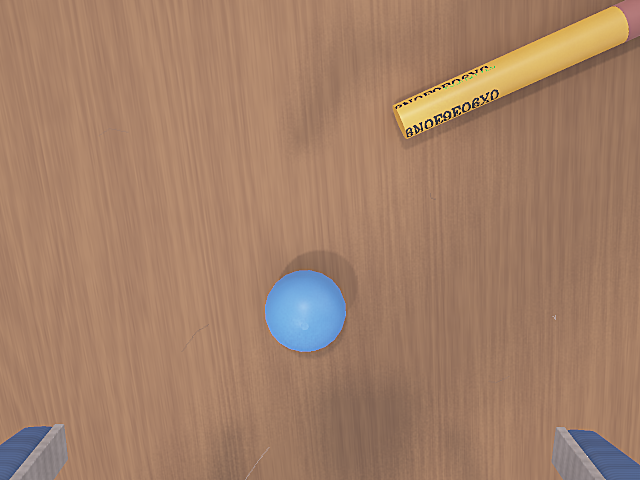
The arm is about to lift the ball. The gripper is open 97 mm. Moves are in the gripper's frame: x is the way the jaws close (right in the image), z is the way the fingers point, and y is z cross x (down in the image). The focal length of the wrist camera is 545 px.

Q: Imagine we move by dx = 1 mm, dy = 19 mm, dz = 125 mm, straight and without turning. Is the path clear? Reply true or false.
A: true

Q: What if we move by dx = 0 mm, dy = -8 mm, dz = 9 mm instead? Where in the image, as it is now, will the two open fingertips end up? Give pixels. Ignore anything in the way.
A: (83, 383) and (539, 387)

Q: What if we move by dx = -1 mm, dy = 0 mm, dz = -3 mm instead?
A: (53, 449) and (551, 452)

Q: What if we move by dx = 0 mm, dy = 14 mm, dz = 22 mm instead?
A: (113, 436) and (507, 438)
